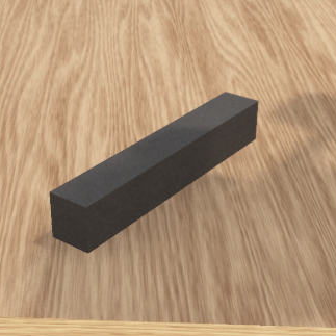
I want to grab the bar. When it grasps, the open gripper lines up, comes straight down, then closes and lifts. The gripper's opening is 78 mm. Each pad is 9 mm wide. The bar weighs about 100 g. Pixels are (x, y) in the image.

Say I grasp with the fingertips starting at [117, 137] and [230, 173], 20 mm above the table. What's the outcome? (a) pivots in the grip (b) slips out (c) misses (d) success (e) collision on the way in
d
